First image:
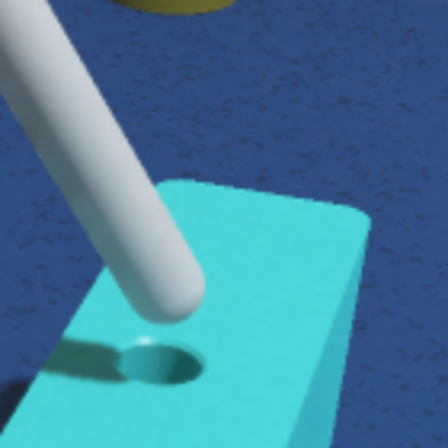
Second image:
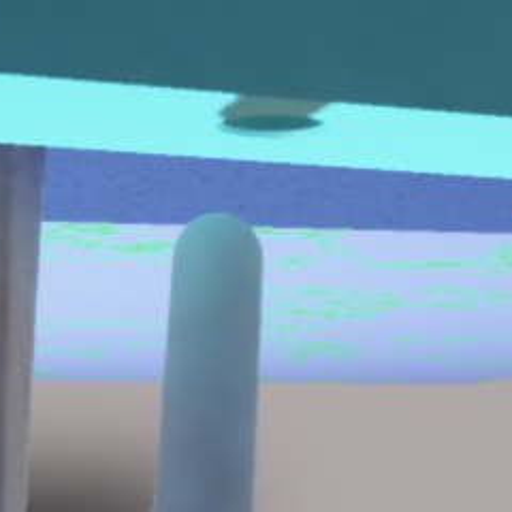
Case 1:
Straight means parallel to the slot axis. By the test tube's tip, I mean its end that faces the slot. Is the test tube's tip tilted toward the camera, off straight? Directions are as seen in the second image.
No.
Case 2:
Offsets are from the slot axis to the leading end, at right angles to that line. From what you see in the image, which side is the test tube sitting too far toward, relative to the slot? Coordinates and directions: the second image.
The left
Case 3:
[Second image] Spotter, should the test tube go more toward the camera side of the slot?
Yes
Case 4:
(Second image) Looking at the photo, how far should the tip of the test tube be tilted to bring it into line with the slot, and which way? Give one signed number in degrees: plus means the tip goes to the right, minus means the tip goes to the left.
-2°
